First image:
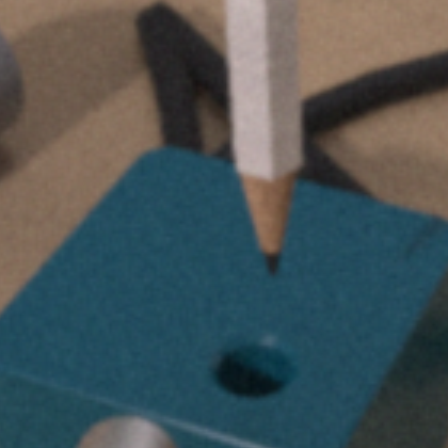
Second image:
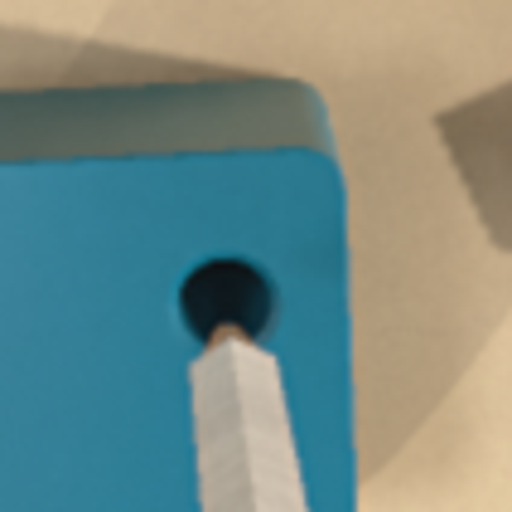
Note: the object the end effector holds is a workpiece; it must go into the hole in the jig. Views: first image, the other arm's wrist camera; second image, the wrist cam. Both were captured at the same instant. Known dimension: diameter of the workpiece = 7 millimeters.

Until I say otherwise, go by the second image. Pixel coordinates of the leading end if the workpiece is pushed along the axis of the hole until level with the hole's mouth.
(225, 276)
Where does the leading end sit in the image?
(225, 324)
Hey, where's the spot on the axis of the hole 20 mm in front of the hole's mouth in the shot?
(225, 381)
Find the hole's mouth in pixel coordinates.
(224, 306)
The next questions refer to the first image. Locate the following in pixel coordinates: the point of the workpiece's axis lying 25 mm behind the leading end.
(264, 73)
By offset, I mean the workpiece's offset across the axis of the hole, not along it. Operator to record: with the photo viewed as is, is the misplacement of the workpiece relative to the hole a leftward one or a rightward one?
Rightward
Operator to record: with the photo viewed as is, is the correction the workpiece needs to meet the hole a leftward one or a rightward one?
Leftward
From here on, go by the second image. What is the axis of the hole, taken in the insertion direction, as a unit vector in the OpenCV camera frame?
[-0.03, -0.25, 0.97]
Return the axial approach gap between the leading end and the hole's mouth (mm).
13.8 mm
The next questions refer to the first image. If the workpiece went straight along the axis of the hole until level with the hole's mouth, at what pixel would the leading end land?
(276, 372)
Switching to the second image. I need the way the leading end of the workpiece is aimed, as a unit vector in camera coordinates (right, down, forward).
[-0.06, -0.24, 0.97]
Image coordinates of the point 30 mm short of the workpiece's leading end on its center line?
(244, 455)
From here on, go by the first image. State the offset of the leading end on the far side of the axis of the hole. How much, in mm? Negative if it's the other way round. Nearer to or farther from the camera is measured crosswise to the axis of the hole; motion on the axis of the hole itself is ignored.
-1.3
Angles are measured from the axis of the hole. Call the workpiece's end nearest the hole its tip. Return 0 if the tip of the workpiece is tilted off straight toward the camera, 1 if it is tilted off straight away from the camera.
1
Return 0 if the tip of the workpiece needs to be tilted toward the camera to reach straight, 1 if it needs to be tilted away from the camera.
0
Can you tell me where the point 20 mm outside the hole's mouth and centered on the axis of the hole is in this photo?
(248, 218)
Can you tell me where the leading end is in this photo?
(273, 273)
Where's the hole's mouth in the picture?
(254, 365)
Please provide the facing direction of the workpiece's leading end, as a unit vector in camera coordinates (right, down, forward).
[-0.01, 0.79, 0.61]
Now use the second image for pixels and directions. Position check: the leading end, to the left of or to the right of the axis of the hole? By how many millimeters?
Right, 0.1 mm
